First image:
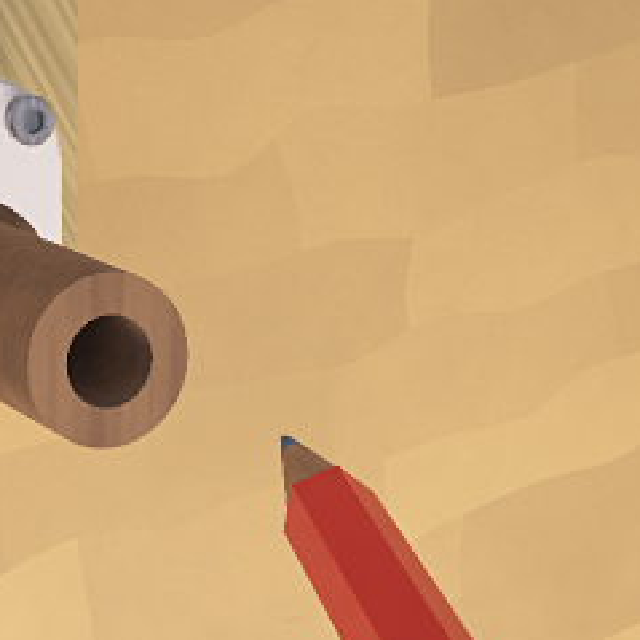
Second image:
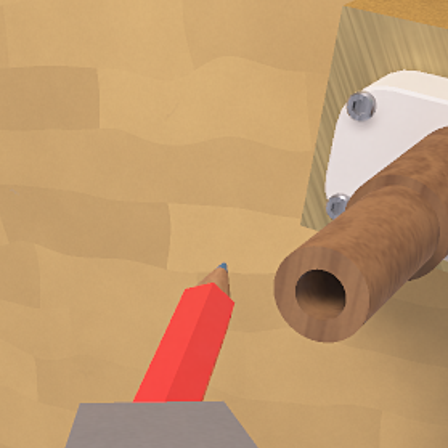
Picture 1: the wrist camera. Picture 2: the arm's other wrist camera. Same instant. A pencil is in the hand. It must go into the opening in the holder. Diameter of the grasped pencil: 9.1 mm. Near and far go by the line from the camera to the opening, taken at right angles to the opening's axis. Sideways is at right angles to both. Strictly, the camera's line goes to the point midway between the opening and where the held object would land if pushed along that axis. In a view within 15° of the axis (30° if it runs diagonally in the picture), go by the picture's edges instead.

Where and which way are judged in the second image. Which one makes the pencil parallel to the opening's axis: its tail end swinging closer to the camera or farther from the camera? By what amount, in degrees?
Farther, 15°
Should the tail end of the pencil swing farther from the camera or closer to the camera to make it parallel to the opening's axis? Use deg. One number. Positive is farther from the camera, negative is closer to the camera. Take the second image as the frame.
15
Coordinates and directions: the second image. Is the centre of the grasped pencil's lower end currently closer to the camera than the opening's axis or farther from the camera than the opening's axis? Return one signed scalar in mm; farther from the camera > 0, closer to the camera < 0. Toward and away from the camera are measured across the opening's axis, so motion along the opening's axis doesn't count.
3.3
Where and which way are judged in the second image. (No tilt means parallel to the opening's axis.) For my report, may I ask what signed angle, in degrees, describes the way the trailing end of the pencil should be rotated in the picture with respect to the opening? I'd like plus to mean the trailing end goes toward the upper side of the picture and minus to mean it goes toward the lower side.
+12°
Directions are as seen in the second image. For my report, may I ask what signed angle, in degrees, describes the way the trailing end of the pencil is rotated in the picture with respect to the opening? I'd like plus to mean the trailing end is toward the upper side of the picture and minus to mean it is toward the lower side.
-12°
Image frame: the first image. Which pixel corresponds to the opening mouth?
[109, 361]
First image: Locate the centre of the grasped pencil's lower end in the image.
[284, 438]
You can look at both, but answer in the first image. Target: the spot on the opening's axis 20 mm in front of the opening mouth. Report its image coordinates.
[206, 408]
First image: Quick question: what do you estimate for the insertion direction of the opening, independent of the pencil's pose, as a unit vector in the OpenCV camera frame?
[-0.56, -0.36, 0.75]
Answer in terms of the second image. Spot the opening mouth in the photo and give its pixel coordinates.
[320, 295]
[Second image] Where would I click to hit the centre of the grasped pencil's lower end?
[224, 265]
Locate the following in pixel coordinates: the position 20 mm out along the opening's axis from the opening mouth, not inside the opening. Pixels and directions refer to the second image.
[270, 339]
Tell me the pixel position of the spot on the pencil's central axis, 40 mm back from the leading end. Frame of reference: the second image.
[184, 364]
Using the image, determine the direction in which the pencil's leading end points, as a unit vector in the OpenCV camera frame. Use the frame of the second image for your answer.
[0.23, -0.47, 0.85]
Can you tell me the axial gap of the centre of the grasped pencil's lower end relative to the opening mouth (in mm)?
12.4 mm
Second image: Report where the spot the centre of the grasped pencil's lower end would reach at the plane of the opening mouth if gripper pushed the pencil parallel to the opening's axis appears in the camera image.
[256, 241]
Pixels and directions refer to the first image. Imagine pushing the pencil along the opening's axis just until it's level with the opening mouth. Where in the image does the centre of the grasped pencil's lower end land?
[224, 410]
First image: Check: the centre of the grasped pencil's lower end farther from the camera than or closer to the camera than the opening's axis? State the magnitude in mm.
Farther, 14.8 mm
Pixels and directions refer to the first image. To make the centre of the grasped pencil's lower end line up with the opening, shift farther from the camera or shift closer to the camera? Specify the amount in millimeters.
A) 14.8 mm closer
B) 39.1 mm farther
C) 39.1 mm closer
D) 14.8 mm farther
A
